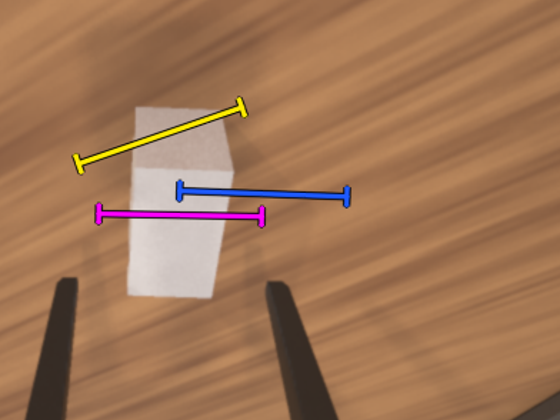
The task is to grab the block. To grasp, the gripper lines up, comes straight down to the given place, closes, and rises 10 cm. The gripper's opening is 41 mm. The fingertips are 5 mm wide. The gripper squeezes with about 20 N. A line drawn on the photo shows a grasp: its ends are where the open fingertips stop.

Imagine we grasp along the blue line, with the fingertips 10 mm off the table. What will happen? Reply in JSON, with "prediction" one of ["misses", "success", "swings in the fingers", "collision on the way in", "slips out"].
{"prediction": "collision on the way in"}
